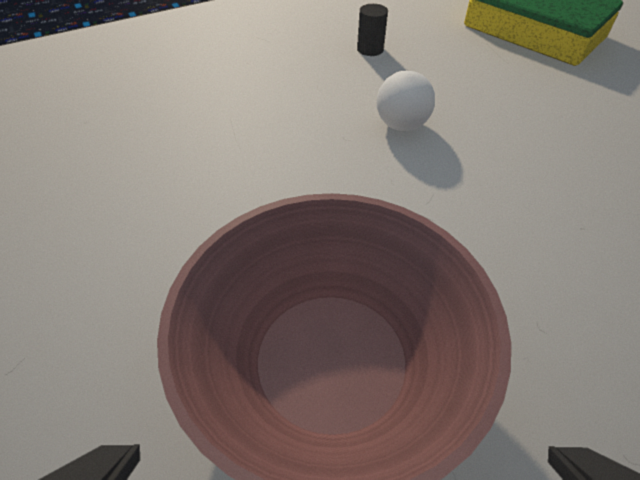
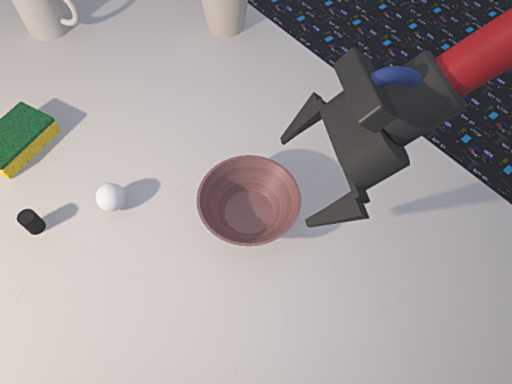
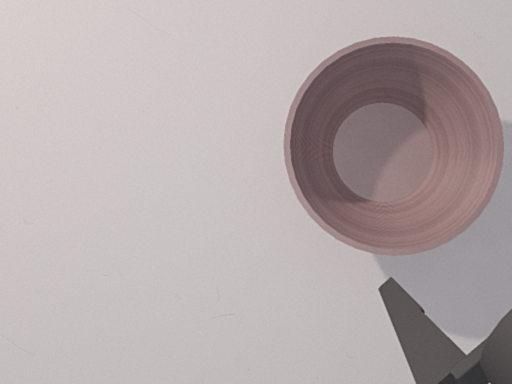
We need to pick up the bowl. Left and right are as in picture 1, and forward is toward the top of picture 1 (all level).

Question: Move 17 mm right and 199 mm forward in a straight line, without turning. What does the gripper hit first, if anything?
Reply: Nothing
